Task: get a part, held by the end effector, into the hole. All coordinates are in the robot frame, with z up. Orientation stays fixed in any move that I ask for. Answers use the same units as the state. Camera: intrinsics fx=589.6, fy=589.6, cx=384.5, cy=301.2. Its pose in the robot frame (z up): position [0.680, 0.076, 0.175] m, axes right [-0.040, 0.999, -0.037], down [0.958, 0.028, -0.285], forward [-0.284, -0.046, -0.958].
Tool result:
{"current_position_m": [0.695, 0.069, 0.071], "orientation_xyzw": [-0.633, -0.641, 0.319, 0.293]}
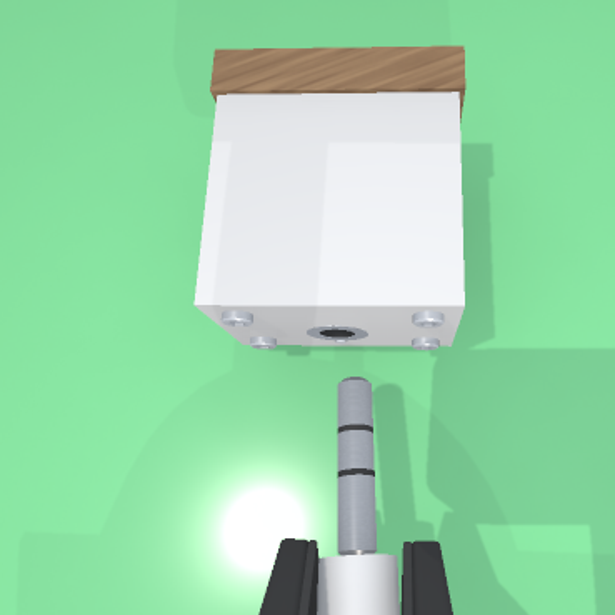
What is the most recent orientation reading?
[-0.633, -0.641, 0.319, 0.293]
